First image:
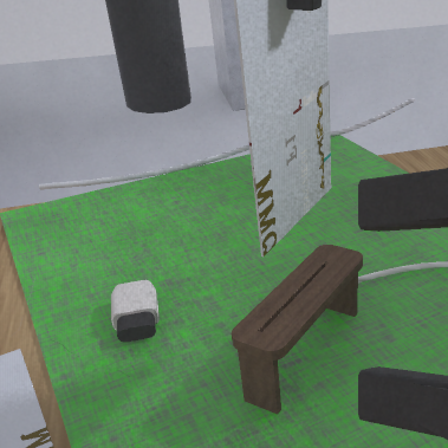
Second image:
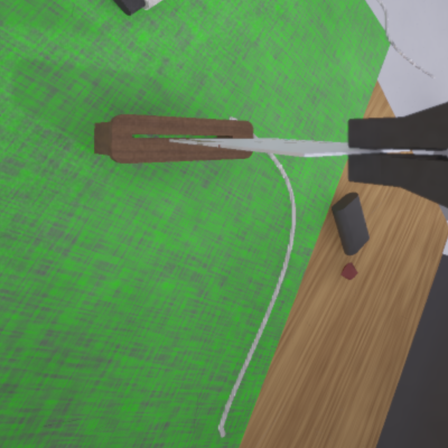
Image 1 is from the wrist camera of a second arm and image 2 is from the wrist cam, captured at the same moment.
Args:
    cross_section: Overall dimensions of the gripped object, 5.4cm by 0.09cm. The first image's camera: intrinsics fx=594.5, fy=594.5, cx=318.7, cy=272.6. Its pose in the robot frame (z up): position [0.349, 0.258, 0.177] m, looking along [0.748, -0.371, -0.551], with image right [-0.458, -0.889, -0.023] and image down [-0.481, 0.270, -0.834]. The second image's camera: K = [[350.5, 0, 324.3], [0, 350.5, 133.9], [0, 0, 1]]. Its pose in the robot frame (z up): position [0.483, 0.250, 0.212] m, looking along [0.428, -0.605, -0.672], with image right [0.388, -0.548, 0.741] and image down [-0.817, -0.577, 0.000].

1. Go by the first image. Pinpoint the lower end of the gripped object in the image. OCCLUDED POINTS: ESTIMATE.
(299, 219)
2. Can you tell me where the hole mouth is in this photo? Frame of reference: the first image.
(296, 293)
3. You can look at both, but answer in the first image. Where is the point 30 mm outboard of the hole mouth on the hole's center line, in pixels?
(292, 230)
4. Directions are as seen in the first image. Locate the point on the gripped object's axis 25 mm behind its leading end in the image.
(295, 161)
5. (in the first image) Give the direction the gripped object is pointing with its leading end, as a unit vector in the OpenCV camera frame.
[0.03, 0.79, 0.61]
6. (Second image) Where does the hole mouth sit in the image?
(188, 136)
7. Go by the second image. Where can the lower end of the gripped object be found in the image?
(228, 139)
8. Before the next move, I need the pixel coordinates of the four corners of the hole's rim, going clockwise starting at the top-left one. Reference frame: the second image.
(134, 134), (231, 135), (231, 138), (134, 137)
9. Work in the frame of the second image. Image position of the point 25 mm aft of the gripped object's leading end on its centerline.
(258, 142)
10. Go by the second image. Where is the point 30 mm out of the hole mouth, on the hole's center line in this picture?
(218, 136)
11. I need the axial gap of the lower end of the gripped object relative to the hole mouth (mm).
34
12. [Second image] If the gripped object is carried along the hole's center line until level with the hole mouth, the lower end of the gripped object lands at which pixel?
(193, 139)
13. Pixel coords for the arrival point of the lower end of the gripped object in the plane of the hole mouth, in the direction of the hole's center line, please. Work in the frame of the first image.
(302, 290)
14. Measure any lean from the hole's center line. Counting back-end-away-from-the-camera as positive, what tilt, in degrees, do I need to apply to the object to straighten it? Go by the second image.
4 degrees
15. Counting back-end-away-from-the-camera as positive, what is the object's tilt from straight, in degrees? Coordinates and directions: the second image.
-4 degrees
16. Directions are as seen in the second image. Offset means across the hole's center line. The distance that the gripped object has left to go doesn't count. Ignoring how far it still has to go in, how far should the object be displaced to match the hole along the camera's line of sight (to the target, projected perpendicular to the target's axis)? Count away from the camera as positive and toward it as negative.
-3 mm
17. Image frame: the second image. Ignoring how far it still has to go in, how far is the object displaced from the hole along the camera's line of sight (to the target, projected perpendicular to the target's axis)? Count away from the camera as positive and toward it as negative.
+3 mm
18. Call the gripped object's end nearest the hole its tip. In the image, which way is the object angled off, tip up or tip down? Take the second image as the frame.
Tip up
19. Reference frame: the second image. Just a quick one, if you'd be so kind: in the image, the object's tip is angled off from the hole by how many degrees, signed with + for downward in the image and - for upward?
-2°
